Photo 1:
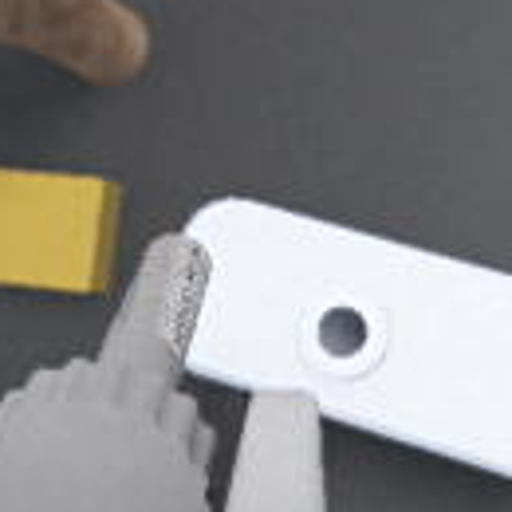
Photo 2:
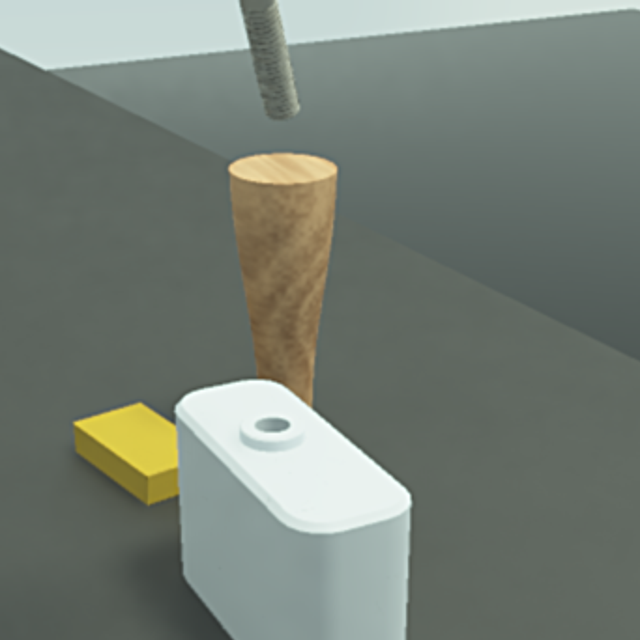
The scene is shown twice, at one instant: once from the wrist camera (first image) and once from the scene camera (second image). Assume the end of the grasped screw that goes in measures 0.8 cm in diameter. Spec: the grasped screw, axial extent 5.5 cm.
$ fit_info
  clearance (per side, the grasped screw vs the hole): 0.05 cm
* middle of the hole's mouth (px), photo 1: (342, 332)
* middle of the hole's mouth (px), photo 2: (272, 425)
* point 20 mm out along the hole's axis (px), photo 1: (309, 326)
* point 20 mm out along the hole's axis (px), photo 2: (271, 348)
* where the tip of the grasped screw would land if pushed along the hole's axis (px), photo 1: (342, 307)

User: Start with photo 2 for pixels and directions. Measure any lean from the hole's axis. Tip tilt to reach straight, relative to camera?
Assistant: 27° toward the camera.

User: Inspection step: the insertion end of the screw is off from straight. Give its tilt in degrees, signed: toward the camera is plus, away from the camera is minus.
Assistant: -27°
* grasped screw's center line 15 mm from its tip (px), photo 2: (270, 54)
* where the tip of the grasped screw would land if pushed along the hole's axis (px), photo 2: (285, 419)
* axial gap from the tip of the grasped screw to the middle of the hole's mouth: 75 mm
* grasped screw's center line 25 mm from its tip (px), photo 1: (145, 352)

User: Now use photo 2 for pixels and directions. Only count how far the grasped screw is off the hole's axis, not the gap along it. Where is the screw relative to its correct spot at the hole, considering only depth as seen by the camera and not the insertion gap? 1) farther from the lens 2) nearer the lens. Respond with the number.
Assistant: 1

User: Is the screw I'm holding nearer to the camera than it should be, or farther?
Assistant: It's farther than it should be.
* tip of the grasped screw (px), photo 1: (177, 265)
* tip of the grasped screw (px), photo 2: (282, 109)

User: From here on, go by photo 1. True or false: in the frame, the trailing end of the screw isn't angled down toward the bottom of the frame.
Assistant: False

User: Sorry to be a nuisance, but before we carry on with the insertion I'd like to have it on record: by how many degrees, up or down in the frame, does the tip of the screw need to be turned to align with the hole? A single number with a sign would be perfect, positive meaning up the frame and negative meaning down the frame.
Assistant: -25°
